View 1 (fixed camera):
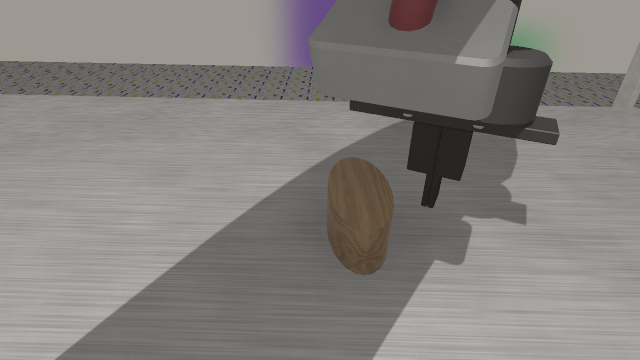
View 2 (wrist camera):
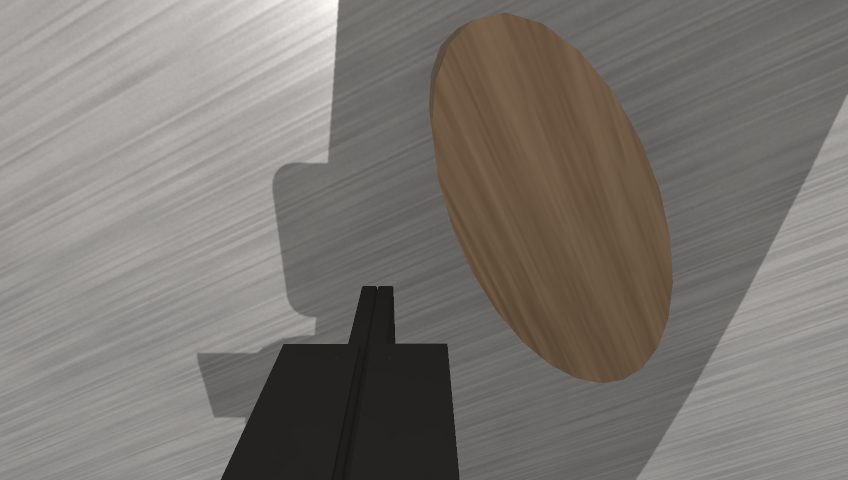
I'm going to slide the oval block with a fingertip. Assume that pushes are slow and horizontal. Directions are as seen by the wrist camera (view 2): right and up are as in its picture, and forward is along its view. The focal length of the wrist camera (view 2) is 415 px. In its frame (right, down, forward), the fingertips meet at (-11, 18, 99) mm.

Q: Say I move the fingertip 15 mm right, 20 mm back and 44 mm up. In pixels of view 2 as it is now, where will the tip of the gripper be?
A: (444, 101)

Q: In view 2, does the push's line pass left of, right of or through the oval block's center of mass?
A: Left of it

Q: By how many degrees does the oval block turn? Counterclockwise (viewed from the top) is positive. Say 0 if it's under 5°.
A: -20

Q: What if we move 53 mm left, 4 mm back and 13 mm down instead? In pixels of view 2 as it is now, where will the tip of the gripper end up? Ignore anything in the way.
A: (149, 374)
